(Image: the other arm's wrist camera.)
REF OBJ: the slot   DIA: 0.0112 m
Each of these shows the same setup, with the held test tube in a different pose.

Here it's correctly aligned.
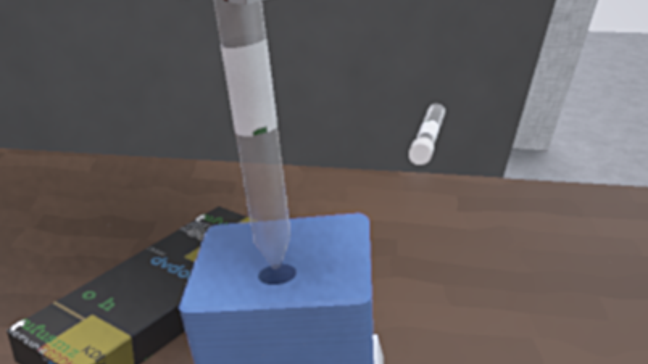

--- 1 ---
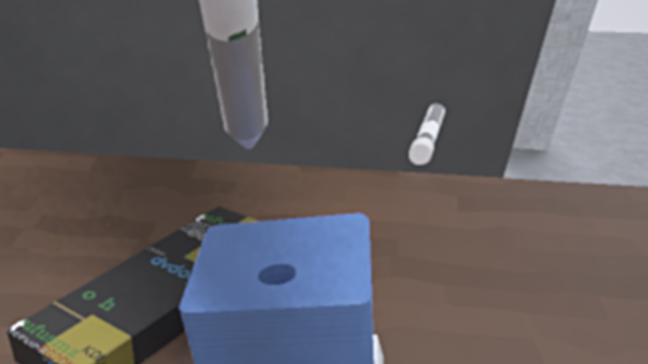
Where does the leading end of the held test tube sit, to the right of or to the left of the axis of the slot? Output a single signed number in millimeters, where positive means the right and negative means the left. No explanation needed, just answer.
-2.4

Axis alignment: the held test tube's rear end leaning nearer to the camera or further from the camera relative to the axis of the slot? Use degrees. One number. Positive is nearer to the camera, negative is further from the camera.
34

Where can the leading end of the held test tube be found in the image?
(248, 144)

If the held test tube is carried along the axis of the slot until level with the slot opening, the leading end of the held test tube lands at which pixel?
(269, 277)

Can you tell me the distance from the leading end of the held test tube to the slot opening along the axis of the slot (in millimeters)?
39.4 mm

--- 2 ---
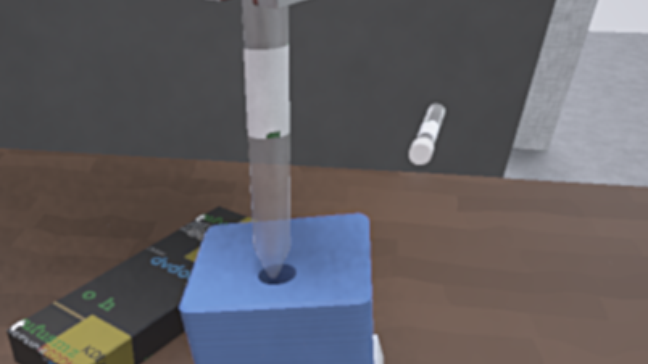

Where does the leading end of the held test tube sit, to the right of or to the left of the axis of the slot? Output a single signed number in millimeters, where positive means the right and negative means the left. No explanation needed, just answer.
-1.2

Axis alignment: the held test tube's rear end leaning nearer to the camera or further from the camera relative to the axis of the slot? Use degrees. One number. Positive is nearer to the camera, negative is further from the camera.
-5

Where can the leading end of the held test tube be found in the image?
(273, 275)

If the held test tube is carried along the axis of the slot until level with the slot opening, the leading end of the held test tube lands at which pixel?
(273, 276)

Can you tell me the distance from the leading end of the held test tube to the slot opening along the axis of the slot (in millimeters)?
0.3 mm
